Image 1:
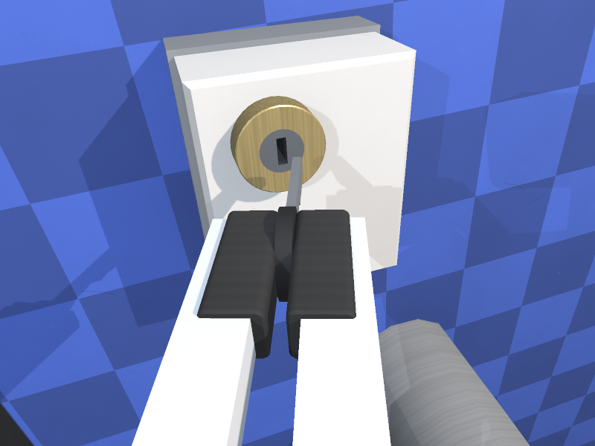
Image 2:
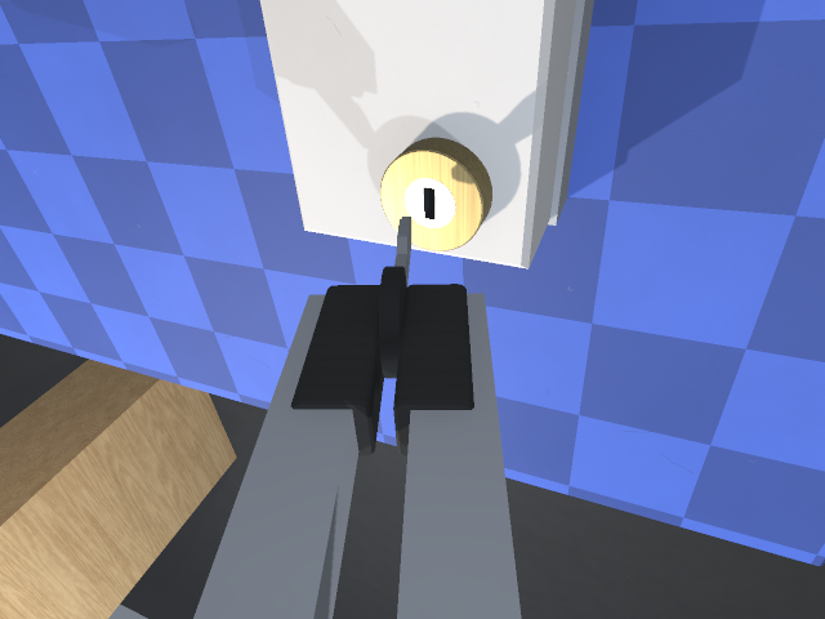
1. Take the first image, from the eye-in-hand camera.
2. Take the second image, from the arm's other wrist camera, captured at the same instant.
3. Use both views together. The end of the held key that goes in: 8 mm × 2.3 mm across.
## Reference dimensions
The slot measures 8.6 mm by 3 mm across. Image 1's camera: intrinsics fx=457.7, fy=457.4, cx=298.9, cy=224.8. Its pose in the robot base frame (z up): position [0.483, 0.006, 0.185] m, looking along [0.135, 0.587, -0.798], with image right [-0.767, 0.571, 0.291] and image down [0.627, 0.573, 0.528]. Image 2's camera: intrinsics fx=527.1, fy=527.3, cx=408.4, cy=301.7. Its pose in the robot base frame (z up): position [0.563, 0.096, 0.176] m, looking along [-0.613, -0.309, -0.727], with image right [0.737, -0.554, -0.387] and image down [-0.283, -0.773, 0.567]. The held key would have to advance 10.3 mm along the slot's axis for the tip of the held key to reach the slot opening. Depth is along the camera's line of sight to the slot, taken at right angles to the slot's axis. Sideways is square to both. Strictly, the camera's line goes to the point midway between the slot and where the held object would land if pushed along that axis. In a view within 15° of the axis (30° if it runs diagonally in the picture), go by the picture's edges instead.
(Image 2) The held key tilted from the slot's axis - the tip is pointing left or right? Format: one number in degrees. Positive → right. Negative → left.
-15
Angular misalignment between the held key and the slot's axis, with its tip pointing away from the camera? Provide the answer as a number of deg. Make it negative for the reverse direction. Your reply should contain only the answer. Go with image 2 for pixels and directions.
13
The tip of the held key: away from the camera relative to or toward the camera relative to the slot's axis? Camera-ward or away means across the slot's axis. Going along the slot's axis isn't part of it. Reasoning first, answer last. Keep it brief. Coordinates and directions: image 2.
Image 2: tip at (406, 221), slot at (429, 203)
Image 1: tip at (298, 164), slot at (282, 151)
Let g be the gap along the axis, d the offset away from image 2's camera, and s the offset to the right in image 2
s ≈ -1.5 mm
In image 2 it looks 6.7 mm out along the axis: 0.55 g + 0.83 d + 0.01 s = 6.7
In image 1 it looks 5.6 mm out along the axis: 0.47 g - 0.39 d - 0.79 s = 5.6
Solving: g = 10.4 mm, d = 1.2 mm
So: Away
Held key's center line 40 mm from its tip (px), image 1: (288, 254)
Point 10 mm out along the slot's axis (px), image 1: (291, 165)
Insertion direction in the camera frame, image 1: [-0.29, -0.53, 0.80]
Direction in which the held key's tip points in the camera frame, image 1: [0.05, -0.58, 0.81]
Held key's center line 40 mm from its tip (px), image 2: (394, 322)
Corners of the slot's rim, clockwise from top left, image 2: (423, 187), (434, 188), (435, 219), (424, 218)
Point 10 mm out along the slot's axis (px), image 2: (414, 221)
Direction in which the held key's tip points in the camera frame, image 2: [0.05, -0.58, 0.81]
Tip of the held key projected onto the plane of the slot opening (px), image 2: (422, 202)
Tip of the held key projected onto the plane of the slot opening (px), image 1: (288, 150)
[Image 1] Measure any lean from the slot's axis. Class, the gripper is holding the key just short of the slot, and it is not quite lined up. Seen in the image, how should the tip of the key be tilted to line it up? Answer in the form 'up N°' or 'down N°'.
down 2°
